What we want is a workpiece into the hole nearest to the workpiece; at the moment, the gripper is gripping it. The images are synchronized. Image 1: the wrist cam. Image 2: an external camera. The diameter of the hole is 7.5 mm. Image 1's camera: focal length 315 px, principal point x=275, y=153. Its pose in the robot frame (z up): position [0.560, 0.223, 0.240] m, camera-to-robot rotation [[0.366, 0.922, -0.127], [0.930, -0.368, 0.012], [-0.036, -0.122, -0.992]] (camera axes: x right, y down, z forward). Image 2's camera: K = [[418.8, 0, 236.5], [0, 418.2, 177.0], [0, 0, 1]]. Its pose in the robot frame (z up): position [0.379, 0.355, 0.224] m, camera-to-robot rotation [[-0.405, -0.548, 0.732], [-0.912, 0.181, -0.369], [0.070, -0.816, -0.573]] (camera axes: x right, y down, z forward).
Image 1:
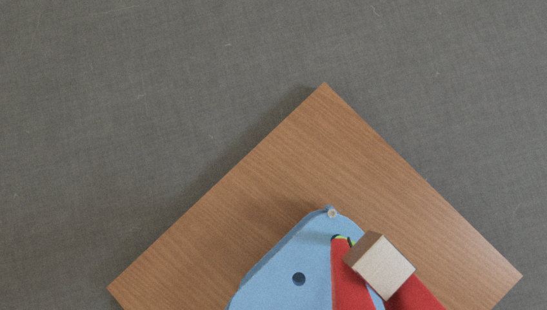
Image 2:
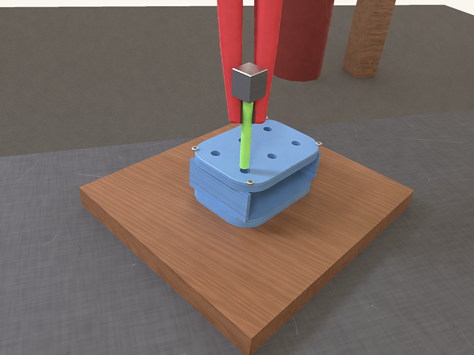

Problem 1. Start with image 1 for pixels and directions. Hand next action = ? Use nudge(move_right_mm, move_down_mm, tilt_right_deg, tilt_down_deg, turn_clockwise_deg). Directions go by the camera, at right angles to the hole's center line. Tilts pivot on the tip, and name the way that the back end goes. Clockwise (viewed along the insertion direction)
nudge(-0.8, 0.1, -2, 2, 0)
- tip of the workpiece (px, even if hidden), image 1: x=339, y=241
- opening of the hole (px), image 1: x=337, y=241
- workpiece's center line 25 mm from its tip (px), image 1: x=350, y=248
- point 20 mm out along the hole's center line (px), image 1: x=343, y=247
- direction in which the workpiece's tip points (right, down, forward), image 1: [0.00, 0.16, 0.99]
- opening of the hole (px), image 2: x=245, y=170
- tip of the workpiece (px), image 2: x=244, y=167
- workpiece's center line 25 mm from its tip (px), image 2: x=246, y=136
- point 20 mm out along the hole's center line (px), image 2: x=247, y=146
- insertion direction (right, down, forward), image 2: [-0.07, 0.82, 0.57]
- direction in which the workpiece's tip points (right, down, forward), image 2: [-0.04, 0.80, 0.60]
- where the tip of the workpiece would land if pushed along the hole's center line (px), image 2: x=244, y=170
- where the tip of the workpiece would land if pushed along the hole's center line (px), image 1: x=338, y=240
